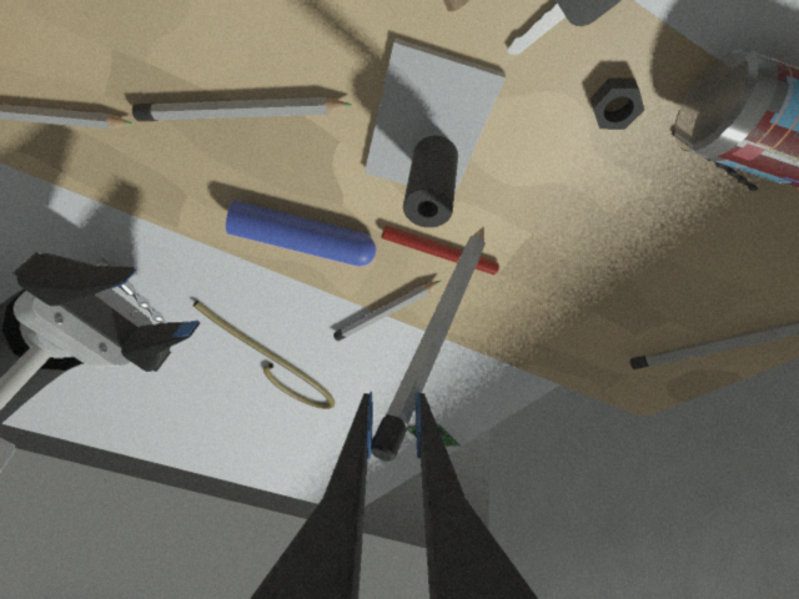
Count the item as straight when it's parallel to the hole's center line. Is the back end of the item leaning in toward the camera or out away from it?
toward
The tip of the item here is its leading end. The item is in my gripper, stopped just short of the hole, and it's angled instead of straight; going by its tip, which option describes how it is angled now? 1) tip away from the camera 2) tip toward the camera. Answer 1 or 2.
1
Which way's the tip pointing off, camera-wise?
Away from the camera.
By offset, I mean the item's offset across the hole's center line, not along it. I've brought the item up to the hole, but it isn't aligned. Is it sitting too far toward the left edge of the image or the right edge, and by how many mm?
The right edge, 26.9 mm
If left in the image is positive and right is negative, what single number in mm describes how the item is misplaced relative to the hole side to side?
-26.9 mm
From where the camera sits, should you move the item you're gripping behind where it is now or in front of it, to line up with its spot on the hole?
In front
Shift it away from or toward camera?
Toward
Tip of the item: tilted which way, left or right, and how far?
14° to the right
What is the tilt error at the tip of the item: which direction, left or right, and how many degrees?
Right, 14°
